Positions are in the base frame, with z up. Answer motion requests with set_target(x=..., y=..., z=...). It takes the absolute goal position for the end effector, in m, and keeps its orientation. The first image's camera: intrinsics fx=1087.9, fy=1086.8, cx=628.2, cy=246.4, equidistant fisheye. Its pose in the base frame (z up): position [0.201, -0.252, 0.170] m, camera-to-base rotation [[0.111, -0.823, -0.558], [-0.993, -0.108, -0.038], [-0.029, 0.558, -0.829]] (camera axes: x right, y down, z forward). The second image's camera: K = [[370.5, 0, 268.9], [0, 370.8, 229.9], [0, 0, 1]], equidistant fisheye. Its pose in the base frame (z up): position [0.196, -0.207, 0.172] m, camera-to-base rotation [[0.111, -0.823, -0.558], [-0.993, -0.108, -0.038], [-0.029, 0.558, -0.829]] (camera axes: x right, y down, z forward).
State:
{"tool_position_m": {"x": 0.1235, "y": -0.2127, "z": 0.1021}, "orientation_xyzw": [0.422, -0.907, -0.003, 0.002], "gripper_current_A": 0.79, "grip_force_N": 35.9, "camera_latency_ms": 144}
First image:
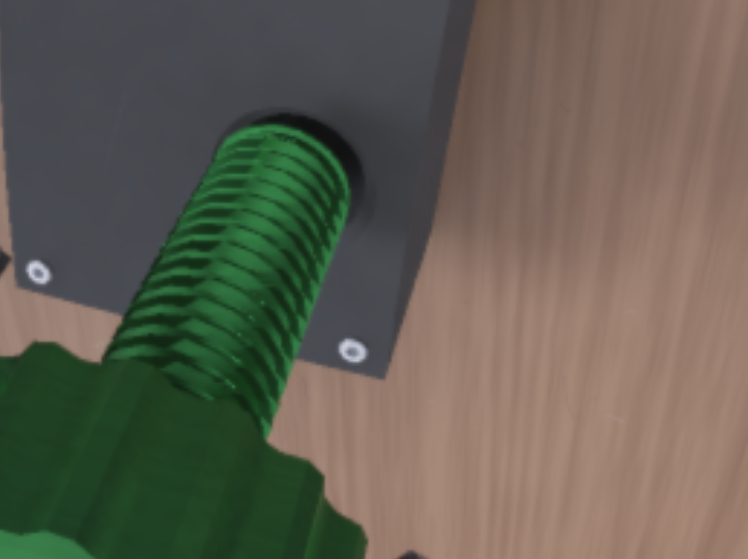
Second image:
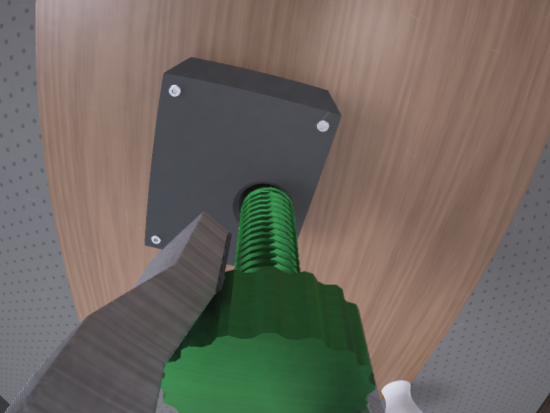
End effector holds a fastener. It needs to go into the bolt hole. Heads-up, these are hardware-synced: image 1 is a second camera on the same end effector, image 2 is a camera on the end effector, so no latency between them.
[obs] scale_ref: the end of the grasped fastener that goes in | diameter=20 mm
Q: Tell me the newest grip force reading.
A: 35.9 N
